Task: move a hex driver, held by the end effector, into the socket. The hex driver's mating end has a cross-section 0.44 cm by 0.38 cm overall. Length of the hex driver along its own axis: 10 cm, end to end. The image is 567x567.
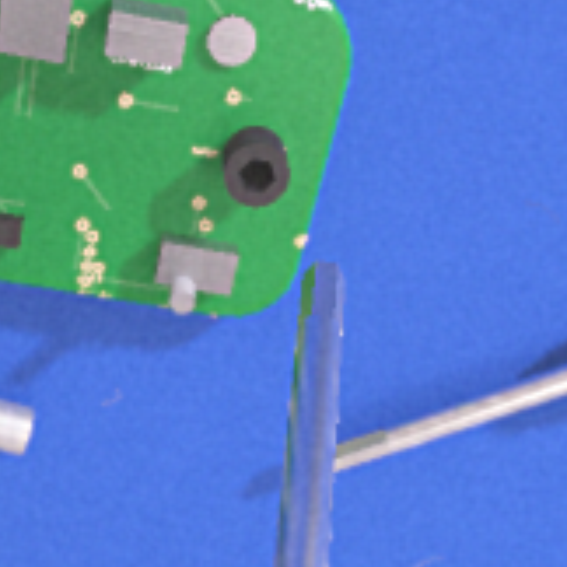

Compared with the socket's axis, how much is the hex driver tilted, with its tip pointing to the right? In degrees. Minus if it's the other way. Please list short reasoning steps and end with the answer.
Tip at (323, 276)
30 mm back along its center line: (308, 467)
If it were straight, that would be at (359, 439)
The difference has a component of 55.2 px to the left
At about 11.78 px/mm, that's 55.2 / 11.78 = 4.7 mm
Its tail end leans asin(4.7 / 30) = 9° that way, so its tip points to the right
So: 9

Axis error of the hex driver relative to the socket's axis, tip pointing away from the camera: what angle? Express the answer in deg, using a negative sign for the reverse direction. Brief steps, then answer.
If it were straight, the hex driver would be seen about 28° from end-on
It's seen about 33° from end-on
Its tail end leans 33 - 28 = 5° further from the camera, so its tip points nearer to the camera
So: -5

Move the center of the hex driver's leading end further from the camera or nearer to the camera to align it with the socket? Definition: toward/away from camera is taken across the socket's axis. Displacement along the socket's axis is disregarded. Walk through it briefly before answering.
Tip at (323, 276), socket at (257, 176)
Gap along the axis ≈ 42.3 mm
Pushed straight in, it lands at (290, 123)
Its miss has a component of 44.3 px nearer to the camera
Scale that way ≈ 7.44 px/mm
Offset = 44.3 / 7.44 = 6.0 mm
So: further
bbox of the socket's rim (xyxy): [238, 158, 275, 193]
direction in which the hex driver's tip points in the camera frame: [0.12, -0.69, 0.71]
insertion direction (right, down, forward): [-0.02, -0.62, 0.79]
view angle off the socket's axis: 23°
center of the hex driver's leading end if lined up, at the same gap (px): (281, 336)
